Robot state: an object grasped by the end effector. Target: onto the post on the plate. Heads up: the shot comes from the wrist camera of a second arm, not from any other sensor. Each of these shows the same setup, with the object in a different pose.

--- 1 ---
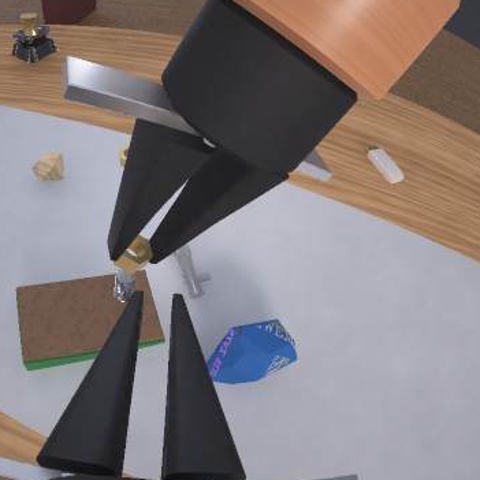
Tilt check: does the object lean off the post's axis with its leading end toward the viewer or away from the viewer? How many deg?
Toward, 6.8°
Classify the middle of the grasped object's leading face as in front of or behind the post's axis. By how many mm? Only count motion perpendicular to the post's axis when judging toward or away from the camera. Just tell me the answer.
Behind, 2.6 mm
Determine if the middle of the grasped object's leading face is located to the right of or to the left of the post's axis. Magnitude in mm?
Left, 0.9 mm
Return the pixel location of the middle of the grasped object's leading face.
(127, 257)
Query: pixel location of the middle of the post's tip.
(126, 275)
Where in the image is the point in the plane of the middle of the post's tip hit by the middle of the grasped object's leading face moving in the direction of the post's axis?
(125, 270)
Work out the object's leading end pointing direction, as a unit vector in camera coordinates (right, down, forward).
[-0.45, 0.58, 0.67]

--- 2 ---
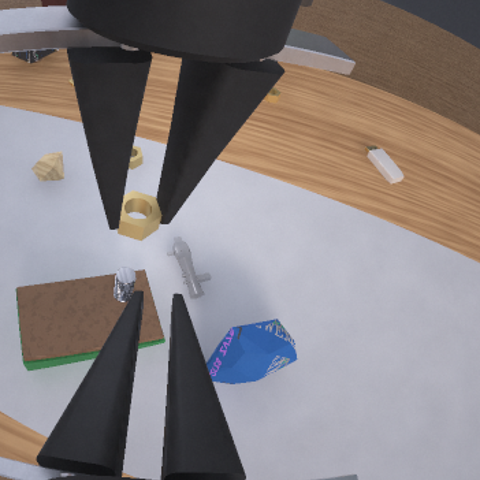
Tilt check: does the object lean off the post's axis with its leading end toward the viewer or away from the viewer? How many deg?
0.0°
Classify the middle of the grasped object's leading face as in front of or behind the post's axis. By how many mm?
0.0 mm
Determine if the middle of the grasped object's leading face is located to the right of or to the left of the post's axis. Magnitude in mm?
0.0 mm
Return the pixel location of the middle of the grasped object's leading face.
(135, 222)
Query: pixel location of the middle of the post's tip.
(126, 275)
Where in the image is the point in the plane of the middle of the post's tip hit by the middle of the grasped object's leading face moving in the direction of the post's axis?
(126, 275)
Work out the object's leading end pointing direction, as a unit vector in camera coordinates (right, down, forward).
[-0.16, 0.57, 0.80]

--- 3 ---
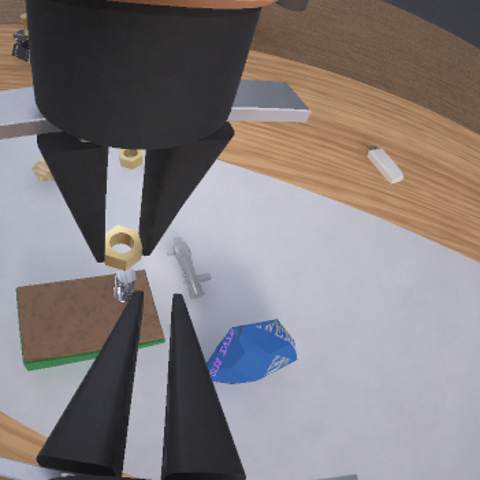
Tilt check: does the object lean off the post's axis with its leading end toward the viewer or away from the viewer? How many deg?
Away, 1.2°
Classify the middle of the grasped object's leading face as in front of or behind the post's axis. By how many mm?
In front, 1.0 mm
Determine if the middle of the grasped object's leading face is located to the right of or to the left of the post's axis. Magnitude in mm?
Left, 4.6 mm
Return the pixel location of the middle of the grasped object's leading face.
(121, 253)
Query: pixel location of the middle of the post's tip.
(126, 275)
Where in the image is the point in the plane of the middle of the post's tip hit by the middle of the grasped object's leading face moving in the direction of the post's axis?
(118, 275)
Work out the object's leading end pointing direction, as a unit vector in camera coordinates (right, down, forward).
[-0.11, 0.56, 0.82]

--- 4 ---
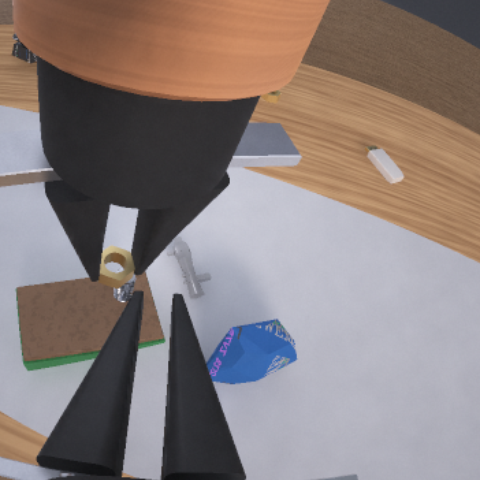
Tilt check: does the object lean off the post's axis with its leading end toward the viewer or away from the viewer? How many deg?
Away, 0.4°
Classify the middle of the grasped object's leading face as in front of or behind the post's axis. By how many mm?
In front, 4.1 mm
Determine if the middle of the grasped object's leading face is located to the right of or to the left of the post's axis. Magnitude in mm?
Left, 7.6 mm
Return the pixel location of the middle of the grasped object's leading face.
(113, 271)
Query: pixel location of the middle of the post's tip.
(126, 275)
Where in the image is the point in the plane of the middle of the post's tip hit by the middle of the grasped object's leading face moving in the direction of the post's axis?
(112, 279)
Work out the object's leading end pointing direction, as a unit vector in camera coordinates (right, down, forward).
[-0.23, 0.56, 0.80]

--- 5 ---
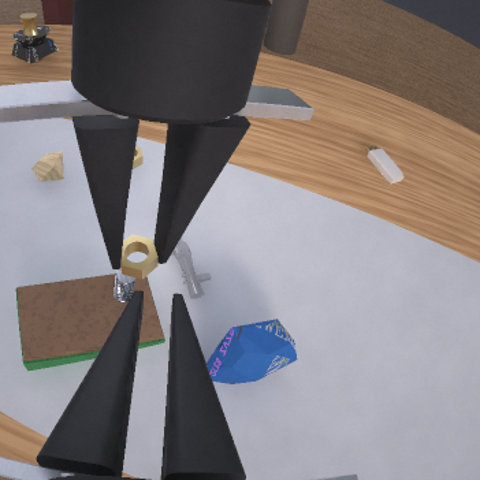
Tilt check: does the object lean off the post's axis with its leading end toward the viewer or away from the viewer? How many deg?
Away, 3.9°
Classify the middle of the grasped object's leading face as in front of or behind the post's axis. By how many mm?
In front, 2.1 mm
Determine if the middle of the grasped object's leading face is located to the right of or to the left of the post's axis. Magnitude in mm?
Right, 4.8 mm
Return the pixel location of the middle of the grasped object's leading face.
(137, 261)
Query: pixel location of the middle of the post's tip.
(126, 275)
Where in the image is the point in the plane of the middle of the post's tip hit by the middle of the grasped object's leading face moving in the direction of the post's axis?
(133, 279)
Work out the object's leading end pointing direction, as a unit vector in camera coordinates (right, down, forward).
[0.00, 0.54, 0.84]

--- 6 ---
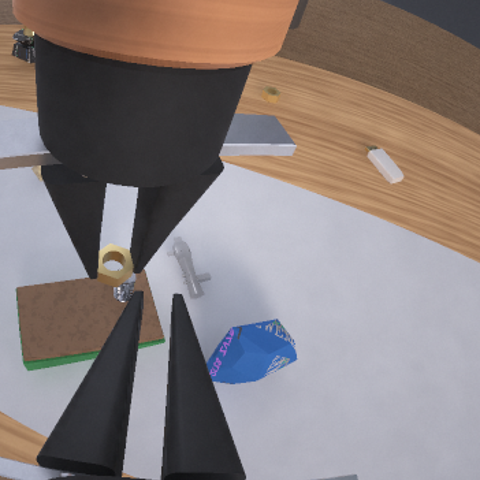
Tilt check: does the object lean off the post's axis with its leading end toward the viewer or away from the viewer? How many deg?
Away, 1.4°
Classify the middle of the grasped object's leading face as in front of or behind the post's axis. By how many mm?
In front, 3.8 mm
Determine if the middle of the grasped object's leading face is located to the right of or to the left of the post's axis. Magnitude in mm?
Left, 8.0 mm
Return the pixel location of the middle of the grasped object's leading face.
(112, 270)
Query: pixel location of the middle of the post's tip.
(126, 275)
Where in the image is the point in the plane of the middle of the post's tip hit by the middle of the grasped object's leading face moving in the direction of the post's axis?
(111, 278)
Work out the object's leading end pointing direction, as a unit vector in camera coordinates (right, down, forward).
[-0.18, 0.55, 0.82]
